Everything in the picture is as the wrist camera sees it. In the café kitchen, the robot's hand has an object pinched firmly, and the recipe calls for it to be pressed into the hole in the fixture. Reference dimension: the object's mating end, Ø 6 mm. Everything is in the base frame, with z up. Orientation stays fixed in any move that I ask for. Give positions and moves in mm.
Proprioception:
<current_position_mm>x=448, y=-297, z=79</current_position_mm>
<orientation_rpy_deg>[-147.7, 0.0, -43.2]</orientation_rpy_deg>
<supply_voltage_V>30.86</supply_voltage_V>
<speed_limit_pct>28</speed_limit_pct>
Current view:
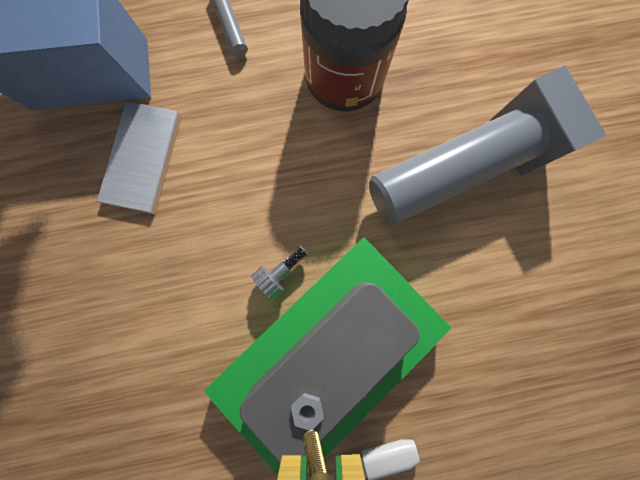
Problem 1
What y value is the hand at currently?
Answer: -297
